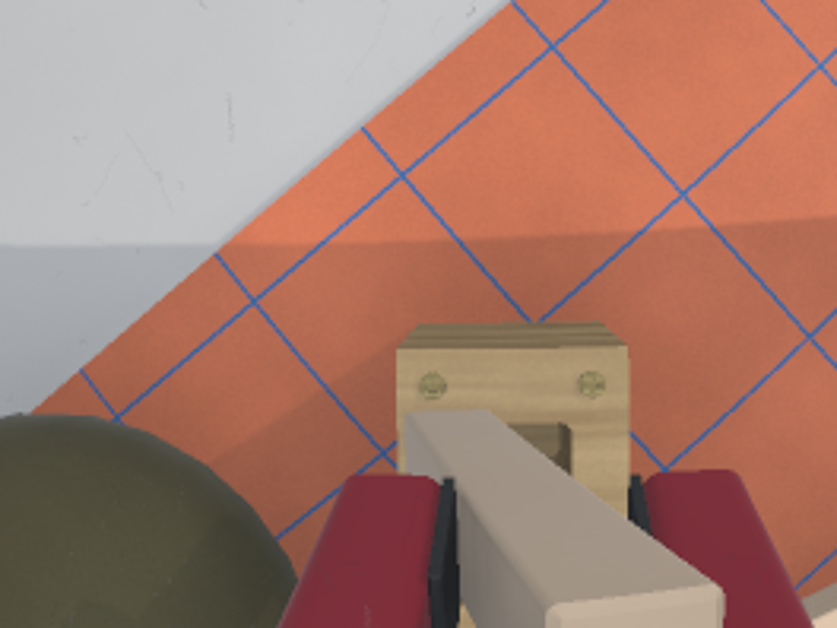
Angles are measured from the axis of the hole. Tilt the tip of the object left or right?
Right

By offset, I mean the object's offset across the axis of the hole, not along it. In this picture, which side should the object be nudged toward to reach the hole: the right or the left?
It should be nudged toward the right.

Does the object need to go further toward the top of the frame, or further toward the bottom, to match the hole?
Further toward the bottom

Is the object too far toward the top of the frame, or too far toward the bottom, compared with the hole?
Too far toward the top

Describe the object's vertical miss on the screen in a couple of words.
Too far up
